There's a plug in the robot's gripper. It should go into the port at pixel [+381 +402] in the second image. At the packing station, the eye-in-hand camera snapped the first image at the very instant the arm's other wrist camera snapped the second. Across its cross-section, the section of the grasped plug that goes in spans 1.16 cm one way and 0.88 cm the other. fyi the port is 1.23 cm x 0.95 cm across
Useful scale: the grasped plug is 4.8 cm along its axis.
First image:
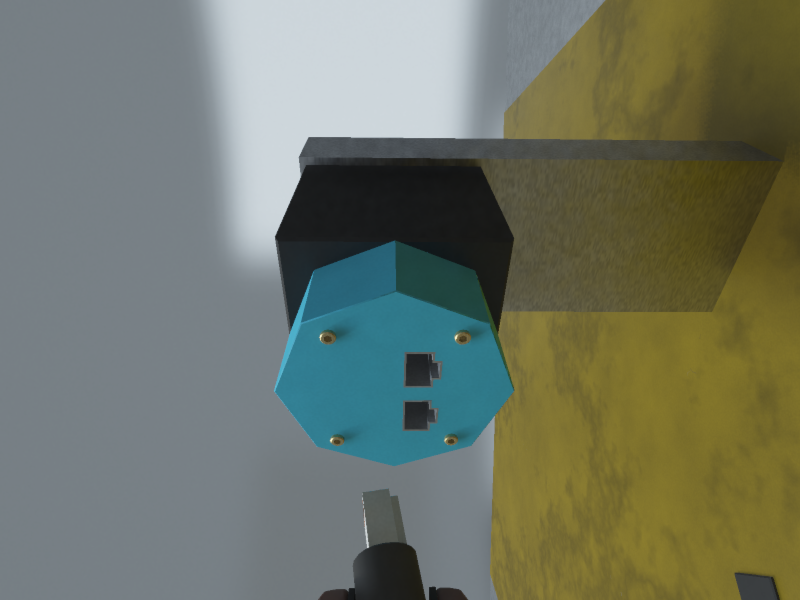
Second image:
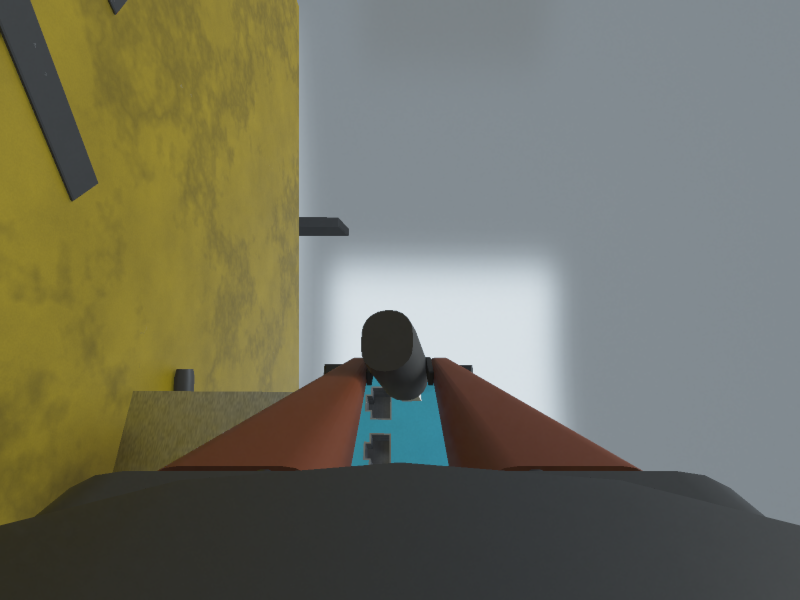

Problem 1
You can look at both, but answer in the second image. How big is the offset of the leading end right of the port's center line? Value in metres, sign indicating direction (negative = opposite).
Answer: 0.012

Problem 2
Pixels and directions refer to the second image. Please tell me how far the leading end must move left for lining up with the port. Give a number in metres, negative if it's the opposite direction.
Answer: 0.012

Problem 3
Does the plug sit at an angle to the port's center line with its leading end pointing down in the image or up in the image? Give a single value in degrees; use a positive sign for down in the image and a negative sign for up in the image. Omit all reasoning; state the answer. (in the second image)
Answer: -1

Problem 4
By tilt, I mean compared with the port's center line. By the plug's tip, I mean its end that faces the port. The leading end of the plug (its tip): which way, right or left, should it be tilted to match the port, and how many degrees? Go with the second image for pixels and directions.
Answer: Left, 9°
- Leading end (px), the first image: (375, 503)
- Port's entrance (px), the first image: (416, 415)
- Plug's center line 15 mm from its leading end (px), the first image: (384, 563)
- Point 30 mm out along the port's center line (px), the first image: (422, 507)
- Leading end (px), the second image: (411, 384)
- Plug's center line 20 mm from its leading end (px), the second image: (402, 369)
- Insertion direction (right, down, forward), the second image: [0.00, 0.43, 0.90]
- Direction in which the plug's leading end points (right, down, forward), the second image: [0.16, 0.40, 0.90]
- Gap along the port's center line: 0.029 m
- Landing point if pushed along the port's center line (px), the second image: (410, 404)
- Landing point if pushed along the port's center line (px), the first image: (378, 415)

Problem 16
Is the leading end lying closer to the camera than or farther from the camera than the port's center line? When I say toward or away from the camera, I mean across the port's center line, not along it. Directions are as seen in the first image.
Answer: Closer
